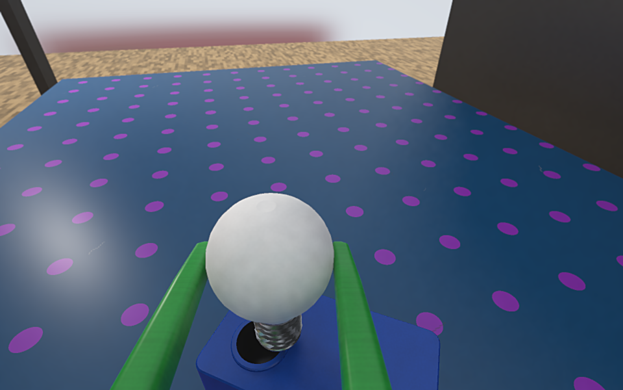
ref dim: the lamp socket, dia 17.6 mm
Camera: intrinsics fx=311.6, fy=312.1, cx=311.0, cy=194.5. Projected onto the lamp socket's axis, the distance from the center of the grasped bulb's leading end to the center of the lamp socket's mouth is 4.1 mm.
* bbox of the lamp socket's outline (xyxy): [236, 318, 284, 364]

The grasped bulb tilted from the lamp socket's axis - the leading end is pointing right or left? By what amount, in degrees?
0°
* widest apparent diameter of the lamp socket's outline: 50 px
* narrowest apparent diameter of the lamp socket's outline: 43 px
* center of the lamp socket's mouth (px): [260, 339]
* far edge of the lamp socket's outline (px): [258, 318]
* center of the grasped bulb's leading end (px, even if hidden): [279, 330]
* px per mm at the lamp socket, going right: 2.8
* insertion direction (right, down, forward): [-0.01, 0.82, 0.58]
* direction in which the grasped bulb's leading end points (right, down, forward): [0.00, 0.82, 0.57]
